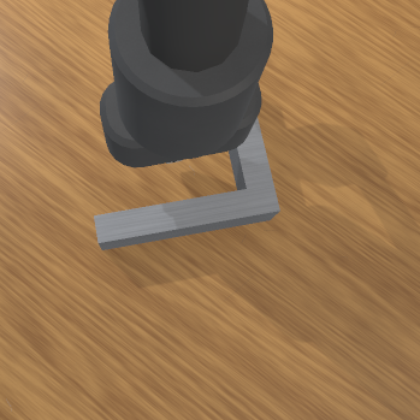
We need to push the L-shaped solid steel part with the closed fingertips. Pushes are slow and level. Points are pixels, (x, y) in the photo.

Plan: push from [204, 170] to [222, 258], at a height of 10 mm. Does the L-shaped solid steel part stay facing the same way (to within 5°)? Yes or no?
Yes

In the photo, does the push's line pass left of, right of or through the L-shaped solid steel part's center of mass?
Through it

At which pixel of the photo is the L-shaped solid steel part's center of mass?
[209, 181]

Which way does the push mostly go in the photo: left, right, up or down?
down
